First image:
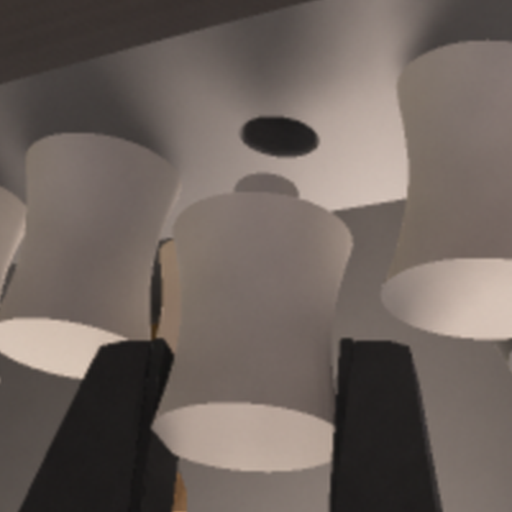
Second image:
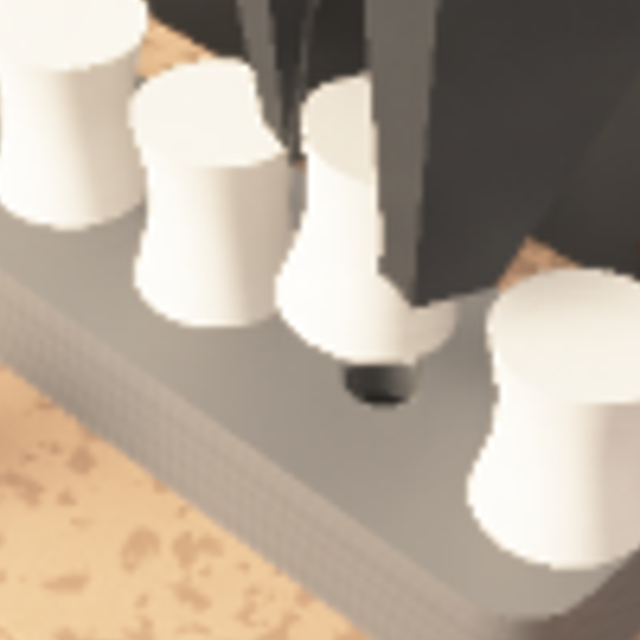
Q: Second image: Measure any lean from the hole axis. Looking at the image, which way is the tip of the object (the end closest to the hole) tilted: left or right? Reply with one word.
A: left

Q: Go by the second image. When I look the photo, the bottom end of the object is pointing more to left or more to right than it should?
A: left

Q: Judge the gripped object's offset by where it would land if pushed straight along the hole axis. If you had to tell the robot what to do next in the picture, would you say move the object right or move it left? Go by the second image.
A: I'd say move it right.

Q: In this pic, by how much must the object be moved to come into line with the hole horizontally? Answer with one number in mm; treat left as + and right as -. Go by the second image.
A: -2.3 mm

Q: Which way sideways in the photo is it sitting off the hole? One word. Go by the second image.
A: left
